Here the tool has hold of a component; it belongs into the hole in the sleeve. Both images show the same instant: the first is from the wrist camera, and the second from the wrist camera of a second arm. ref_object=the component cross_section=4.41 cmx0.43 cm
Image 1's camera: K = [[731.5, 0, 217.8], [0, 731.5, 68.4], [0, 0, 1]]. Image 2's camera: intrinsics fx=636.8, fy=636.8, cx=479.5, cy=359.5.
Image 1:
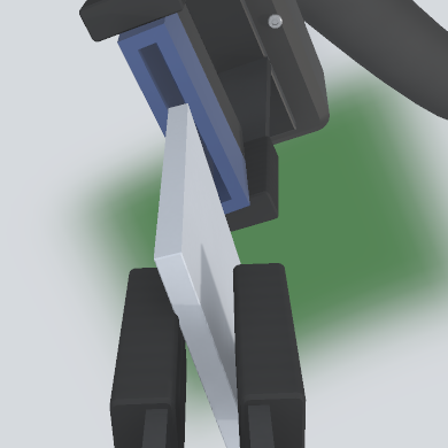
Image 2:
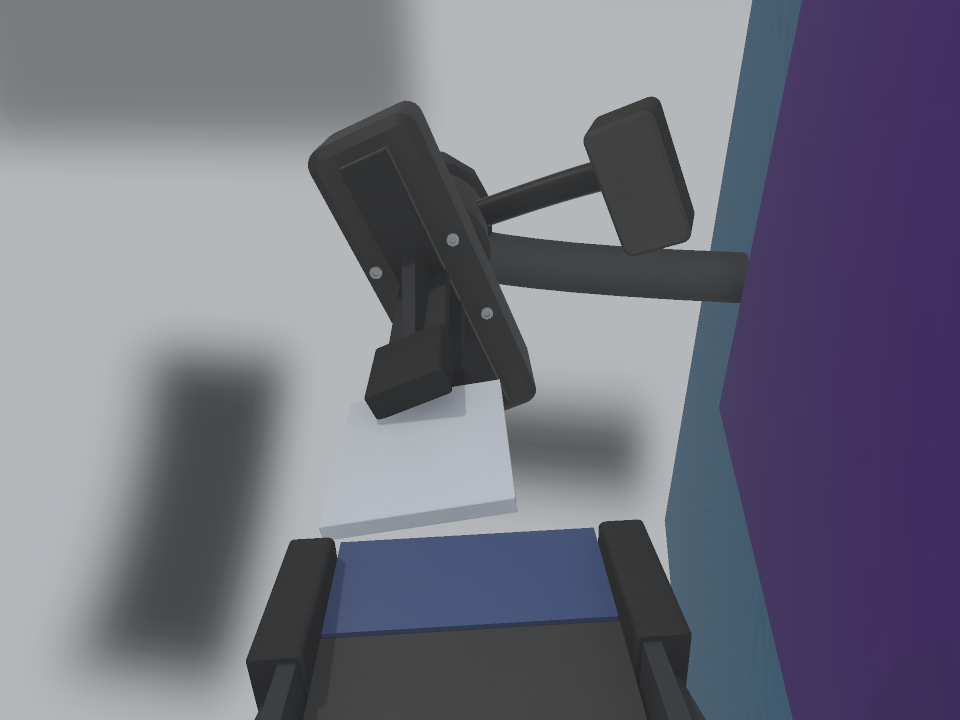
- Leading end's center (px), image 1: [206, 190]
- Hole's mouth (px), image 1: [186, 127]
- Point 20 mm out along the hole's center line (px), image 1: [184, 172]
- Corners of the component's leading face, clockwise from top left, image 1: [168, 107], [187, 102], [241, 264], [223, 269]
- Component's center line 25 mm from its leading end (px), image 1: [207, 260]
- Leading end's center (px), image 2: [418, 520]
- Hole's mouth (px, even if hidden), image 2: [469, 555]
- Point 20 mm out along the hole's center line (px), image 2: [467, 492]
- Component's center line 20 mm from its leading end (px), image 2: [421, 464]
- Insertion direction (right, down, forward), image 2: [0.04, 0.47, -0.88]
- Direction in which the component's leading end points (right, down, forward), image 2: [0.04, 0.47, -0.88]
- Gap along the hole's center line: 11 mm
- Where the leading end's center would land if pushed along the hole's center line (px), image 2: [415, 557]
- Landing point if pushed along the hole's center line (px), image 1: [206, 165]
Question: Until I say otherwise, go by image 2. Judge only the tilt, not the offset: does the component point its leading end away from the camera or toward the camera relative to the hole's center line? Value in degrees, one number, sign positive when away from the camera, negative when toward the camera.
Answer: 0
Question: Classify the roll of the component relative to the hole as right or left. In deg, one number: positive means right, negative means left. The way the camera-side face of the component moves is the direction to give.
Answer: -7
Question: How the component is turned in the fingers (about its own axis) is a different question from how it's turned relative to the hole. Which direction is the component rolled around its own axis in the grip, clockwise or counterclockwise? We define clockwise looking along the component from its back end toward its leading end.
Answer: Counterclockwise
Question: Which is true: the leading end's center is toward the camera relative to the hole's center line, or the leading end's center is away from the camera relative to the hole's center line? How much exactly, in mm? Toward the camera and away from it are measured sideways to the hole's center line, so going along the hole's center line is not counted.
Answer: 1 mm away
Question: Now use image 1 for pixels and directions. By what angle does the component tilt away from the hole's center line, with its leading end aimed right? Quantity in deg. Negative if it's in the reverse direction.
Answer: 0
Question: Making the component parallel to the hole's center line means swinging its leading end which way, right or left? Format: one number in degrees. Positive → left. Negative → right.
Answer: 0
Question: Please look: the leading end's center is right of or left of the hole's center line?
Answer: Right
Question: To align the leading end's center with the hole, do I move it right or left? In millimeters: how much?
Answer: 5 mm left
